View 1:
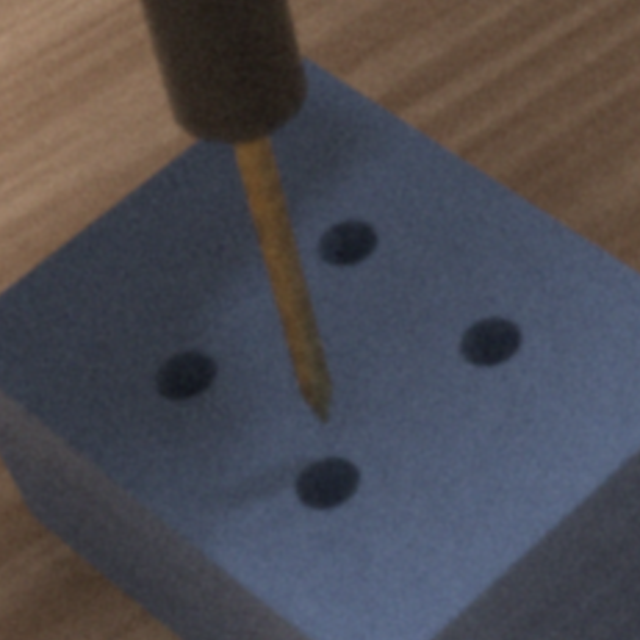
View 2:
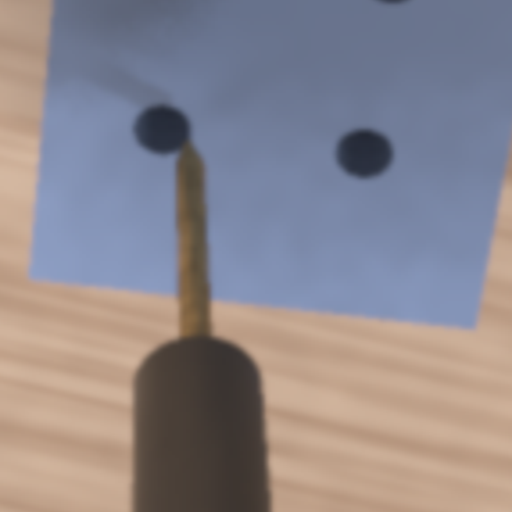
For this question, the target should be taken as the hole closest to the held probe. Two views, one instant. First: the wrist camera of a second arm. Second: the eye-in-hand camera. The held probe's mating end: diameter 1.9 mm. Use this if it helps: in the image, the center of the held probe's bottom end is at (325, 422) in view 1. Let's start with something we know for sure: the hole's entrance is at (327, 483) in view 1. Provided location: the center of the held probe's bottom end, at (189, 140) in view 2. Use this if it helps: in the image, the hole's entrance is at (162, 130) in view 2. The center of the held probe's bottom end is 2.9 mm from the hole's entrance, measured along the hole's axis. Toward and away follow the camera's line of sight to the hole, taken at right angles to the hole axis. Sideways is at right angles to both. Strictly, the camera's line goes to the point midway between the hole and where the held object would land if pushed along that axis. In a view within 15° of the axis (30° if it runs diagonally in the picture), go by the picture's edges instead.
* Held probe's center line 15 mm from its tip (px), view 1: (276, 236)
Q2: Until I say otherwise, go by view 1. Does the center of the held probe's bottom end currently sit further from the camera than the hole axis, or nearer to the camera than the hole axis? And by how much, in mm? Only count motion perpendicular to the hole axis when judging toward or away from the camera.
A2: 1.9 mm further
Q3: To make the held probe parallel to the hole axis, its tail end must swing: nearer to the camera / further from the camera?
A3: Nearer
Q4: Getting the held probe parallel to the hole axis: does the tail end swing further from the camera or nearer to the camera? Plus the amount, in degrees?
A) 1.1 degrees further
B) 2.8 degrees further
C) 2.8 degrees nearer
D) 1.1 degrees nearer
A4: C
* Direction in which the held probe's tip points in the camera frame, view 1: [0.05, 0.72, 0.69]
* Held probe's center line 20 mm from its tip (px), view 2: (195, 331)
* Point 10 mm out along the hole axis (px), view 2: (148, 217)
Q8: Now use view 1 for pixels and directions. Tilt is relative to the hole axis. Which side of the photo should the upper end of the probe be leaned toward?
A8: The left.
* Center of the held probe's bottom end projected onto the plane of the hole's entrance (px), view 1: (336, 452)
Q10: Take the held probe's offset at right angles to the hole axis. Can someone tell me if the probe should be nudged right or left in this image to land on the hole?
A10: It should be nudged left.
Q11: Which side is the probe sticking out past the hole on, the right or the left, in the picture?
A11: right
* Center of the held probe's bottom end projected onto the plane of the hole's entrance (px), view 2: (192, 117)
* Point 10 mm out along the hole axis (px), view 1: (284, 375)
